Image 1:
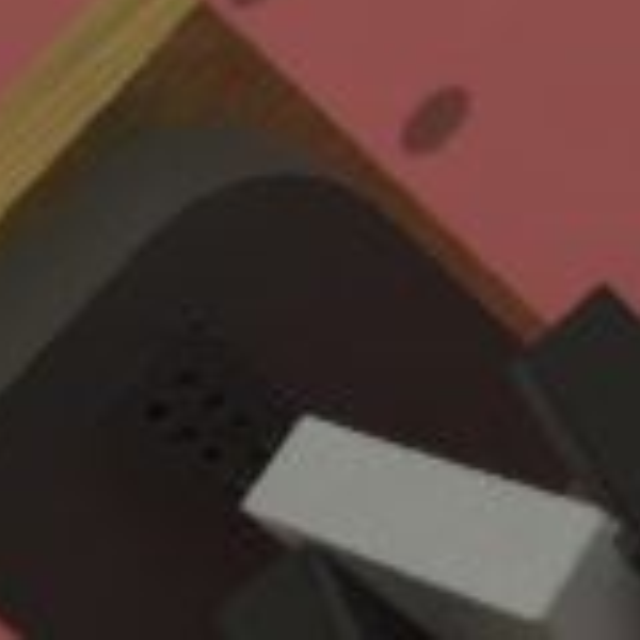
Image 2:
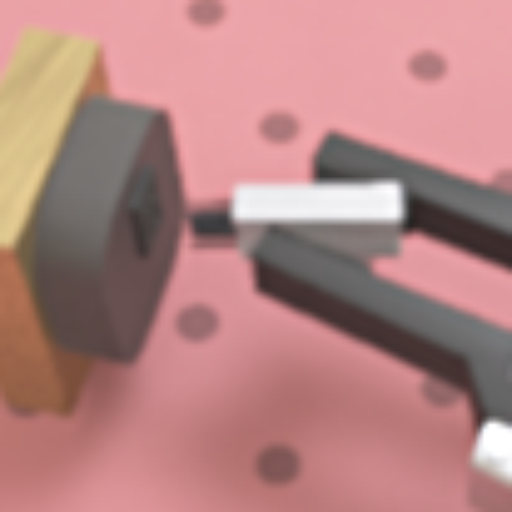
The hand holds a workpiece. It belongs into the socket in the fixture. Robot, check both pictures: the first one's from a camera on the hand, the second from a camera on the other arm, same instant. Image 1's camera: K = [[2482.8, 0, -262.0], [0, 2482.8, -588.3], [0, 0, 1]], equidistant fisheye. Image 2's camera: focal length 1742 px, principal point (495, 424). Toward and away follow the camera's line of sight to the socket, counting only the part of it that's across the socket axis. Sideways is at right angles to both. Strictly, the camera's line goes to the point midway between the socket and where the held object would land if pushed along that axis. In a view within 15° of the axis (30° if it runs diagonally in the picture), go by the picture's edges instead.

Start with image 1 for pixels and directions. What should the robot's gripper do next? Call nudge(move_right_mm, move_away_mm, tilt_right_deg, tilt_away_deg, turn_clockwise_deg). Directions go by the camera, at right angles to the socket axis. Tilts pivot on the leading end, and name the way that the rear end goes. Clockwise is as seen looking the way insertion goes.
nudge(0.1, -0.8, -15, 2, 0)
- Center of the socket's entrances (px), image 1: (214, 432)
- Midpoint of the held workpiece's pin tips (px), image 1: (256, 482)
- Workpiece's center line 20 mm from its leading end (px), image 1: (469, 562)
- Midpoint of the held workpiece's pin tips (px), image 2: (187, 224)
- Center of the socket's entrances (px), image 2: (151, 213)
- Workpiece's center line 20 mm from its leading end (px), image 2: (318, 223)
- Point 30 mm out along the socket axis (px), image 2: (340, 253)
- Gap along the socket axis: 5.8 mm
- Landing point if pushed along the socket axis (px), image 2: (151, 217)
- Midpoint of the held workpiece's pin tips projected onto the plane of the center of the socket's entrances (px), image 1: (219, 441)

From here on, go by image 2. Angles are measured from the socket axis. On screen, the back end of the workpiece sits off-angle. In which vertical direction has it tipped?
Up

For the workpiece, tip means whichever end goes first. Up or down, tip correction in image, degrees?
Up 12.9°
